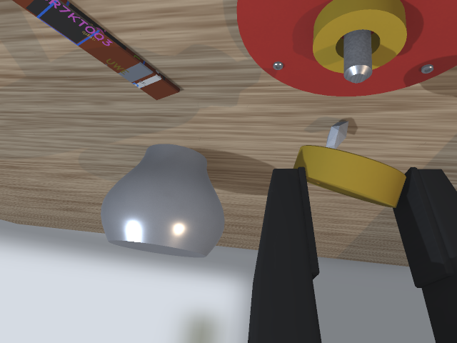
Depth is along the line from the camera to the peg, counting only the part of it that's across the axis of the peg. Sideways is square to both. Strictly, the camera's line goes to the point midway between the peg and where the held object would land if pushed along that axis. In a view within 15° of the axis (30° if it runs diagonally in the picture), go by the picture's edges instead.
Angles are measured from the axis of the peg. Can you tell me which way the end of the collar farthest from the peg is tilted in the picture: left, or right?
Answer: Left

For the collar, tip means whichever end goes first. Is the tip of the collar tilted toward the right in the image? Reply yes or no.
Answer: yes

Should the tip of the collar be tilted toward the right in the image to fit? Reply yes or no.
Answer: no

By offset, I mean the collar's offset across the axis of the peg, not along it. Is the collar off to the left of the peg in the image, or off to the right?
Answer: It's off to the left.

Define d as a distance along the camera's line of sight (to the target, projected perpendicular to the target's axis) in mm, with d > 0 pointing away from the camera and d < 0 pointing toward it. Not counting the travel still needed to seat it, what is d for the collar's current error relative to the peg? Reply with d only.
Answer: -3

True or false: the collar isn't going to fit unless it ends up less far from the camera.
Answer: False

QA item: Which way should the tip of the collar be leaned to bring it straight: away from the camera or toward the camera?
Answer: The tip should be leaned 14° away from the camera.

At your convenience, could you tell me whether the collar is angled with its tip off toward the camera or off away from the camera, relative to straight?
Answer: Toward

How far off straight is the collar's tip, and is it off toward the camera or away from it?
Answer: 14°, toward the camera
